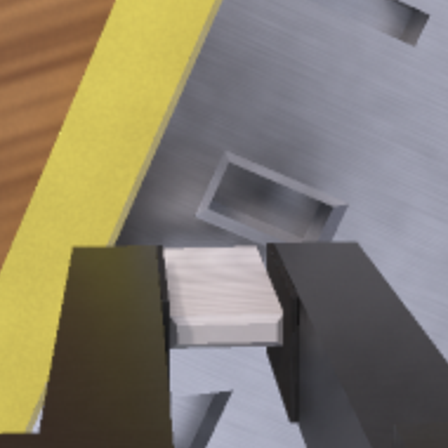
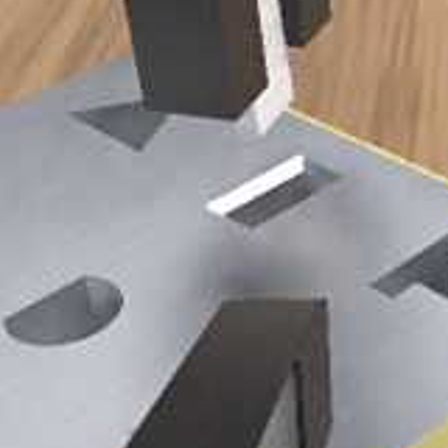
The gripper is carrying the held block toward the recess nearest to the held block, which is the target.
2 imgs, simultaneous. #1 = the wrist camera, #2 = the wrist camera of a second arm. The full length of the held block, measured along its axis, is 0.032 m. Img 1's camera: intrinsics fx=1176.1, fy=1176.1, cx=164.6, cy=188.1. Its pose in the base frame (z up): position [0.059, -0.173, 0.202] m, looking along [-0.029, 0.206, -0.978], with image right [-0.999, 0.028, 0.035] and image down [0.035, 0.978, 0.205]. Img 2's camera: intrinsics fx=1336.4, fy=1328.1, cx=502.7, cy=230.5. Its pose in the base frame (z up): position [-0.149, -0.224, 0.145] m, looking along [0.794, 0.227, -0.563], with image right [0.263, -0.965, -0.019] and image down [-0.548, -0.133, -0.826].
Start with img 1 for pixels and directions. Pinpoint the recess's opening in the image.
(272, 210)
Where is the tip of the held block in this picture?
(207, 259)
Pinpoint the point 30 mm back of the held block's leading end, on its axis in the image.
(225, 327)
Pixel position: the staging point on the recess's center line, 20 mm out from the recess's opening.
(289, 240)
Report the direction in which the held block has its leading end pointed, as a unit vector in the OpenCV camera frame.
[-0.04, -0.24, 0.97]
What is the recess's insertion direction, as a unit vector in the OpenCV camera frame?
[-0.04, -0.21, 0.98]
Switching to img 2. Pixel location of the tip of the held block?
(266, 120)
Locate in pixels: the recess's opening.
(276, 191)
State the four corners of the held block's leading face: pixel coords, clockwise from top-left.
(274, 103), (287, 104), (258, 138), (245, 137)
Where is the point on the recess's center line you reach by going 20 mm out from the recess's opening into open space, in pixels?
(263, 94)
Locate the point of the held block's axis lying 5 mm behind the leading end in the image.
(262, 96)
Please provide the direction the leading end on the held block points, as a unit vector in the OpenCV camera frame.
[0.06, 0.83, 0.56]
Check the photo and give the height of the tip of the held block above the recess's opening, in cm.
0.78 cm
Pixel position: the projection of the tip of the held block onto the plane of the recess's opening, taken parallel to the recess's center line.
(271, 156)
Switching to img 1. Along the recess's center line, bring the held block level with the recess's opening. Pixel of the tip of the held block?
(204, 247)
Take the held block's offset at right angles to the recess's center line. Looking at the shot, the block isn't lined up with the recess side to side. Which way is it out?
Left
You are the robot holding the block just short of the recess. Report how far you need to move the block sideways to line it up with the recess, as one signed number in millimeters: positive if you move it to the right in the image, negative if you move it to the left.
+11.0 mm
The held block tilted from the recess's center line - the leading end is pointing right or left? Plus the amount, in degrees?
left, 0.4°
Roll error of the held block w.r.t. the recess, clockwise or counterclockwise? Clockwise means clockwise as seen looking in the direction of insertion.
counterclockwise
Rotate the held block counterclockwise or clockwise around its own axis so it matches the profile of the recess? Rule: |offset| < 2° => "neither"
clockwise
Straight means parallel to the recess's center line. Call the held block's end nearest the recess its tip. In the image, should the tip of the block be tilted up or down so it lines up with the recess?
down
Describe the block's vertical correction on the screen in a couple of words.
Move it up
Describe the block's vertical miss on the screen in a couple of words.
Too far down
